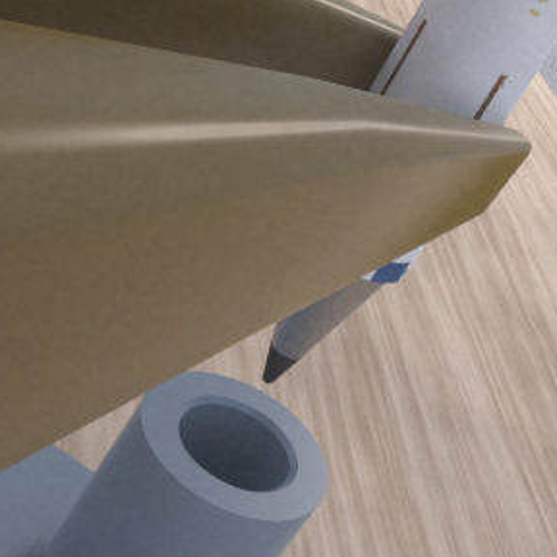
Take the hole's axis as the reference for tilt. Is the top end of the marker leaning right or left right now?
Left

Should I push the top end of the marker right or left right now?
Right

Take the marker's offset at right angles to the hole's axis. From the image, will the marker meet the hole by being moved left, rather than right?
No

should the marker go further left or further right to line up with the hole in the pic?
further right

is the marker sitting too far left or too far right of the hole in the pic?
too far left

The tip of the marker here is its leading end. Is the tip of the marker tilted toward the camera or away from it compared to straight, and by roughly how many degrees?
Away from the camera, 1.9°

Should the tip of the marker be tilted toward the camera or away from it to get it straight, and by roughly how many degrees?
Toward the camera, 1.9°

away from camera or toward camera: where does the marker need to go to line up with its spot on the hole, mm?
toward camera, 1.5 mm
